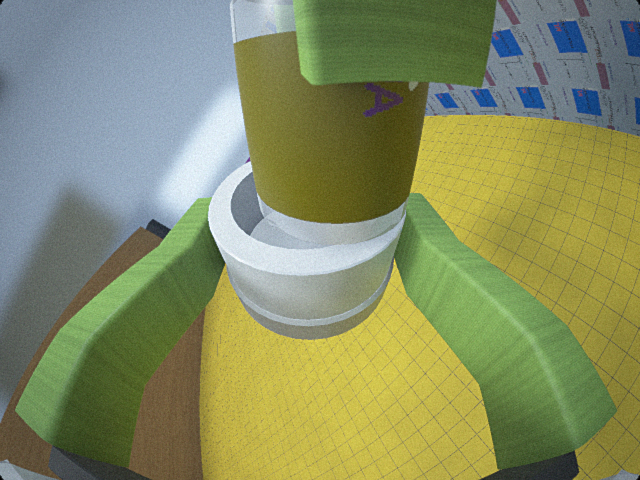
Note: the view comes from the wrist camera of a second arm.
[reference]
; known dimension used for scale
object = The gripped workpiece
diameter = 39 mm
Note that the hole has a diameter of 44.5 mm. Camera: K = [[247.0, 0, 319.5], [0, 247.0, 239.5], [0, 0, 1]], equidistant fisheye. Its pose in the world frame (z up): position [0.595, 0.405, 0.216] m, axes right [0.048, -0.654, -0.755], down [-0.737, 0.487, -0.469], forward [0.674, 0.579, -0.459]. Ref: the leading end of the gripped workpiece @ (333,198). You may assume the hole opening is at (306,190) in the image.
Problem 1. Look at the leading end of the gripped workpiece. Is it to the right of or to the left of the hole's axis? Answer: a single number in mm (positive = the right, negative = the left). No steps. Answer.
+7.5
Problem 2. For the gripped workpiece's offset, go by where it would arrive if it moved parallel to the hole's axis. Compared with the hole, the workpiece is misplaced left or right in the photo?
Right
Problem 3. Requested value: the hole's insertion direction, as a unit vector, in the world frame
[0.00, 0.75, -0.66]
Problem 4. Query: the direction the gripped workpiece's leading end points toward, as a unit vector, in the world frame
[-0.06, 0.74, -0.67]
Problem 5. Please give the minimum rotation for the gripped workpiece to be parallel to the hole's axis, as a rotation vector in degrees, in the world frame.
[1, -2, -3]
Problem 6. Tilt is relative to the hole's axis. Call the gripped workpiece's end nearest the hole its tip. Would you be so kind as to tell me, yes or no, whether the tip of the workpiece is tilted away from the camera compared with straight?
No
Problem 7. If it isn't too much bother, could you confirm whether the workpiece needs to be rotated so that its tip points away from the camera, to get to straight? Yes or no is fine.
Yes
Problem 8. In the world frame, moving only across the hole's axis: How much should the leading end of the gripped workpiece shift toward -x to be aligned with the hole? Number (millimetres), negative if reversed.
-5.0
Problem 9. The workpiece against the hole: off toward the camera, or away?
toward the camera
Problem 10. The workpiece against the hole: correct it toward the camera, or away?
away
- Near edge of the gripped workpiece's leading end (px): (337,244)
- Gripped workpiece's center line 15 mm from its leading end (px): (333,147)
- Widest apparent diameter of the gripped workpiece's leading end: 129 px
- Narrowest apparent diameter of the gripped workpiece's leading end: 75 px
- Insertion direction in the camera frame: [0.01, 0.68, 0.74]
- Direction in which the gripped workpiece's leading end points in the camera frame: [0.02, 0.72, 0.70]
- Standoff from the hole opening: 1.2 mm
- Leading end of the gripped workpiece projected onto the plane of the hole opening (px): (333,202)
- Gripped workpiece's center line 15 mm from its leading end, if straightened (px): (334,148)
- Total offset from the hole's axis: 9.3 mm
